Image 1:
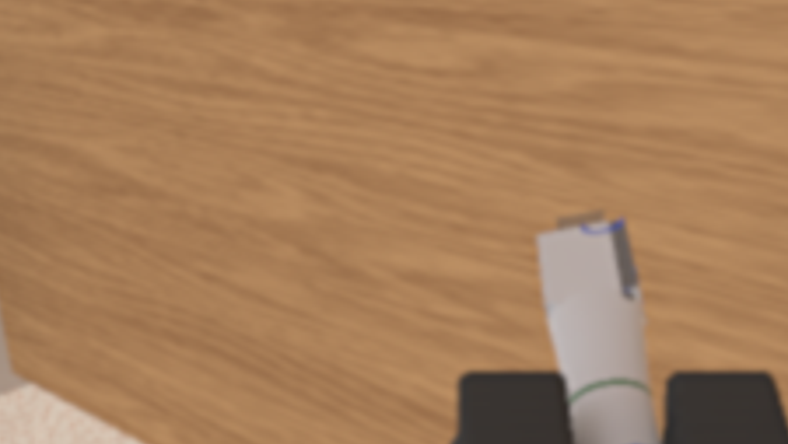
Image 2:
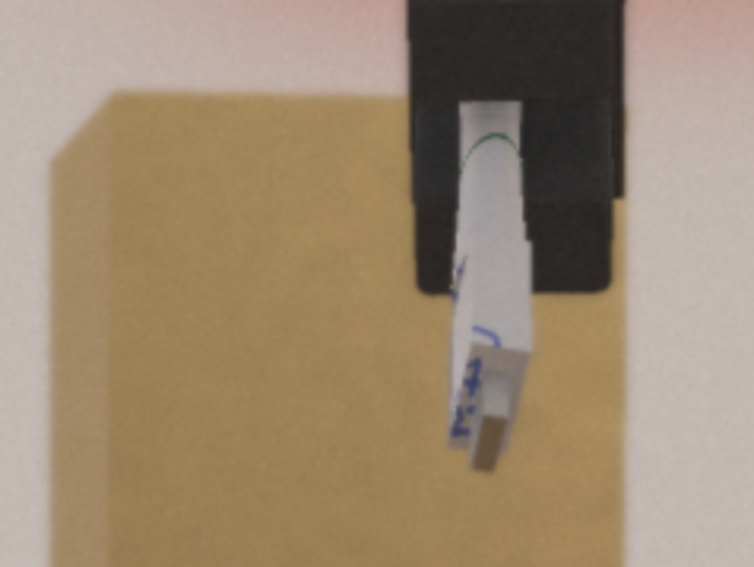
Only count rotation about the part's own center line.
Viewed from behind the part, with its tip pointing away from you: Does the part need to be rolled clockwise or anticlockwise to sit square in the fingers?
clockwise
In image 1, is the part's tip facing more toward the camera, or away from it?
away
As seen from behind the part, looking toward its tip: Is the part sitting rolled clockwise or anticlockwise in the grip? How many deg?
12° anticlockwise
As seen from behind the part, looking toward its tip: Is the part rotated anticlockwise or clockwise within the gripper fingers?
anticlockwise
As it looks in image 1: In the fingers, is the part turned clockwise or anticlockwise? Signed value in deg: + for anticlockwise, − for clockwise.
+12
